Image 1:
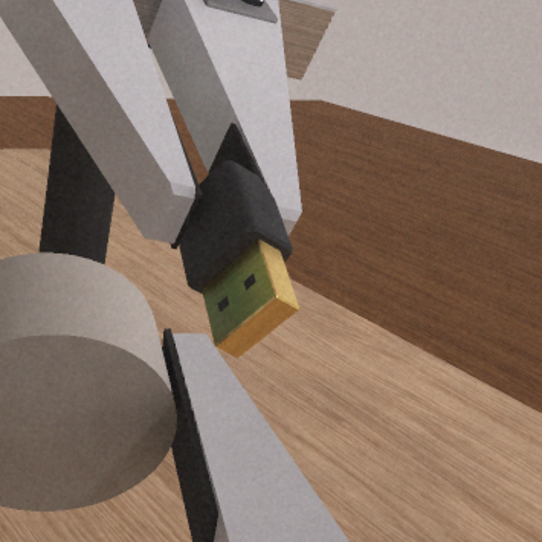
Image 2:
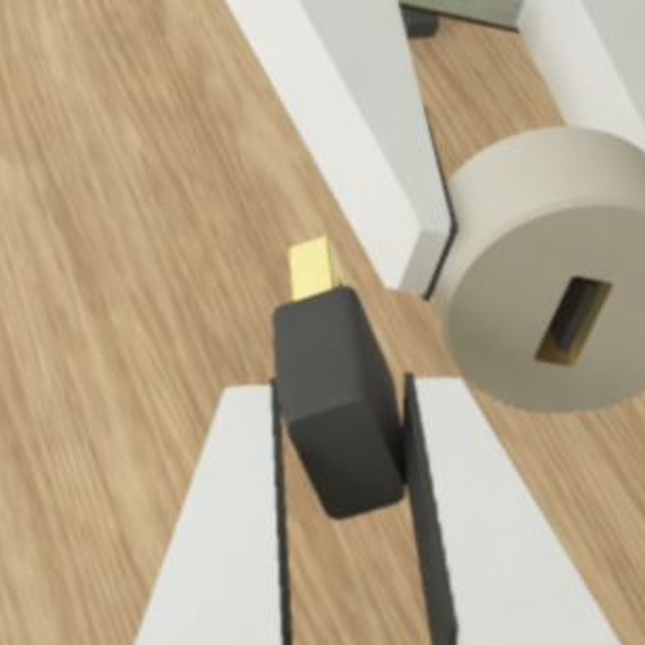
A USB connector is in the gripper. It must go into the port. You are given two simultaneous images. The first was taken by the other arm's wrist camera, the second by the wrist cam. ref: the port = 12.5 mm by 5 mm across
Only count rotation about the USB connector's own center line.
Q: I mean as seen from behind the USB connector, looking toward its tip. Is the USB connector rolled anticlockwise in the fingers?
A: Yes
